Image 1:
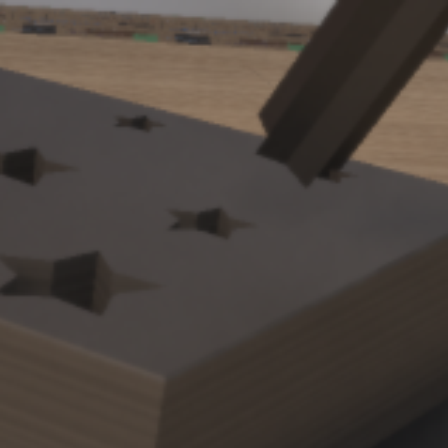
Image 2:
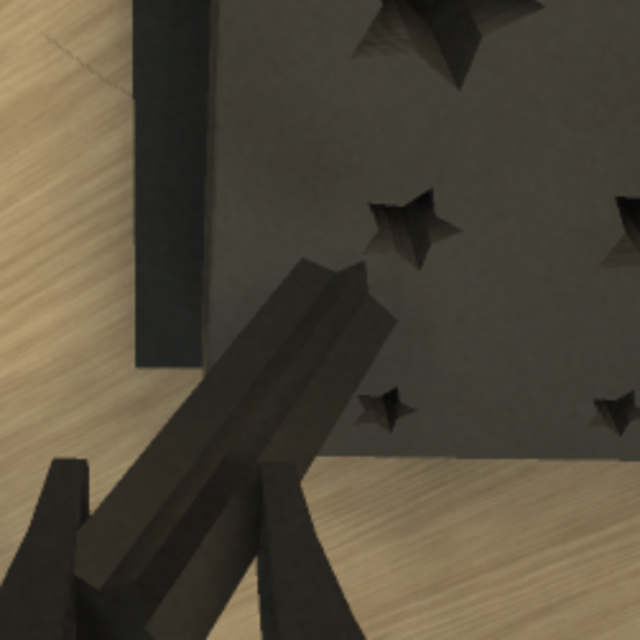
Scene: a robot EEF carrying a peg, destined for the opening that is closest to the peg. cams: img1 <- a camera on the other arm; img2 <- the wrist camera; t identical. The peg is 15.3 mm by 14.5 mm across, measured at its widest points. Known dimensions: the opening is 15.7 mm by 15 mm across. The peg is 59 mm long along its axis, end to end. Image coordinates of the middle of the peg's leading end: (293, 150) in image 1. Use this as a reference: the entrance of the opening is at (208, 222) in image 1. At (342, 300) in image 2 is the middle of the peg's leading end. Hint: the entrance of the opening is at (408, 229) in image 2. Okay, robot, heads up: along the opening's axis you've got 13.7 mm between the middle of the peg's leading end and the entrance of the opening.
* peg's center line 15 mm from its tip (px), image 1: (349, 73)
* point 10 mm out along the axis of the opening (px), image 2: (422, 274)
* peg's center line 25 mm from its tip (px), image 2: (266, 409)
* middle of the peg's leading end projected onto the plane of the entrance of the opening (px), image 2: (330, 238)
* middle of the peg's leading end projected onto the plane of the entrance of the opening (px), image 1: (277, 238)
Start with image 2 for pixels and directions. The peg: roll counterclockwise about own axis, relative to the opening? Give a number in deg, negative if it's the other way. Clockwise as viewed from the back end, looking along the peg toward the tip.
0
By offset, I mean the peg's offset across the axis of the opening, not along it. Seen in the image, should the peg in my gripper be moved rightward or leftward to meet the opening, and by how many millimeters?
Rightward, 11.6 mm
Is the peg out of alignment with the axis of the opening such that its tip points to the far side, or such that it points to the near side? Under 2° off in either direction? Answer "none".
far side
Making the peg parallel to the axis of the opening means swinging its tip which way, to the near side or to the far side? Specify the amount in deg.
15° to the near side
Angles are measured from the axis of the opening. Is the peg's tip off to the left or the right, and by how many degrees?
The right, 26°
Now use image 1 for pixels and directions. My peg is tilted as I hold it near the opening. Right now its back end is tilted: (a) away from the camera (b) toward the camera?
b
